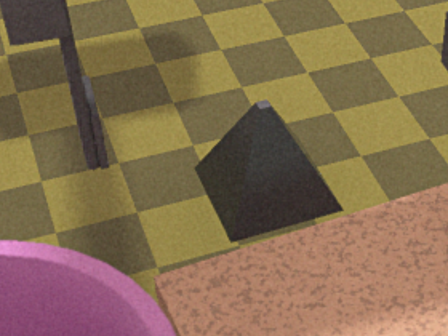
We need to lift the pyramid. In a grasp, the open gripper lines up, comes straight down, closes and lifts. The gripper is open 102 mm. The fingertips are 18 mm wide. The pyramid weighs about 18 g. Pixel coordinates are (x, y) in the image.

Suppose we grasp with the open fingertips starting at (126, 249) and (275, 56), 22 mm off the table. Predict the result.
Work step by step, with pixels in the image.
Way in: clear.
The fingers overlap it by 7 mm from their tips.
They meet a corner or a slope.
That's too steep for friction to hold.
Answer: It slips out as the fingers close.
